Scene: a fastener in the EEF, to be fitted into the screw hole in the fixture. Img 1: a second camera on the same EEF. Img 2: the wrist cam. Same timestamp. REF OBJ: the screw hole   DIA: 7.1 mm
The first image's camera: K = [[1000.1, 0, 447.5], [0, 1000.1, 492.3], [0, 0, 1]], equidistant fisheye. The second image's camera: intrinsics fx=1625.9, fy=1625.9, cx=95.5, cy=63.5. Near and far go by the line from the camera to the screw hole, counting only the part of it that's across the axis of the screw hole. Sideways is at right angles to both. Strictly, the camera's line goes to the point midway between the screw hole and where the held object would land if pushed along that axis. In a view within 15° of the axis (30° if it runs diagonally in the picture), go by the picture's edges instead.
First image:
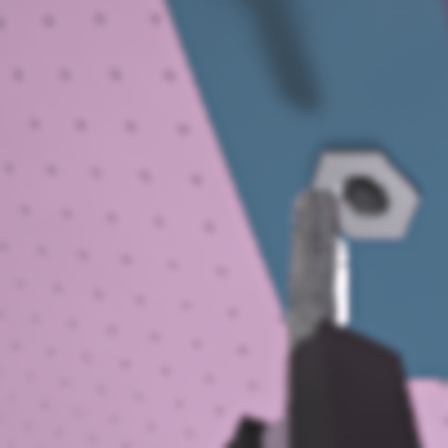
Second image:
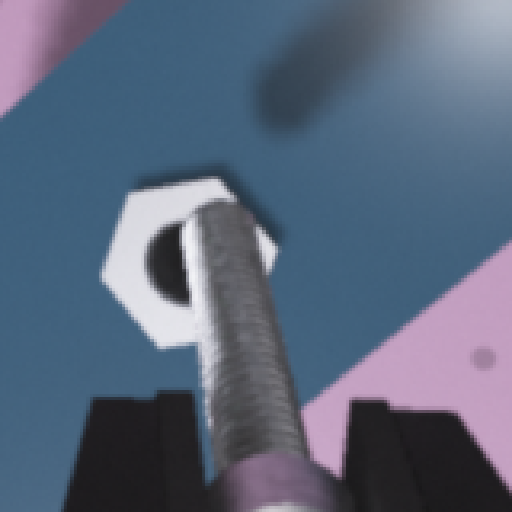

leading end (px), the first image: [317, 205]
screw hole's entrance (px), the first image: [363, 197]
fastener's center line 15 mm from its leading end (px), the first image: [315, 279]
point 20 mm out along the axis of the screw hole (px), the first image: [308, 293]
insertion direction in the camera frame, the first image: [0.28, -0.78, 0.56]
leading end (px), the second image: [219, 230]
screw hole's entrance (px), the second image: [188, 263]
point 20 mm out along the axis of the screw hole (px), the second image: [137, 308]
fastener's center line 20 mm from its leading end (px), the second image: [242, 353]
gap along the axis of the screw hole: 11.0 mm
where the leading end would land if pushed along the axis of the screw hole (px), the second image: [241, 212]
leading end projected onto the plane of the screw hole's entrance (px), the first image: [348, 156]
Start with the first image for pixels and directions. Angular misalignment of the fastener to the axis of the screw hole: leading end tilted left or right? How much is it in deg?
16 deg left
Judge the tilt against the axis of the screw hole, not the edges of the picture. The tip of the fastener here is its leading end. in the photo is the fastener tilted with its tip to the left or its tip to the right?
left
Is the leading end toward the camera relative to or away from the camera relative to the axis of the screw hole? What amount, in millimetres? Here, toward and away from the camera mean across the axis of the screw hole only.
4.9 mm toward
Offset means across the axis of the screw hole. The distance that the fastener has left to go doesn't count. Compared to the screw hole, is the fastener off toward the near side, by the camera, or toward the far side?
Toward the near side, 4.9 mm.
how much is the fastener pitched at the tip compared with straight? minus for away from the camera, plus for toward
-14°
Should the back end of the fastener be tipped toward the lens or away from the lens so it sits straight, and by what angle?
Away from the lens, 14°
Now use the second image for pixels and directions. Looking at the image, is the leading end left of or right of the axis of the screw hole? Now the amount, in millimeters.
4.7 mm right
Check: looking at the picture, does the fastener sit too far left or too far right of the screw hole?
Too far right
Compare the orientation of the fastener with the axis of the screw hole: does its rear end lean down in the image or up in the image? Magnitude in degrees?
16 deg down
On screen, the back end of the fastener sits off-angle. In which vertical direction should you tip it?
Up
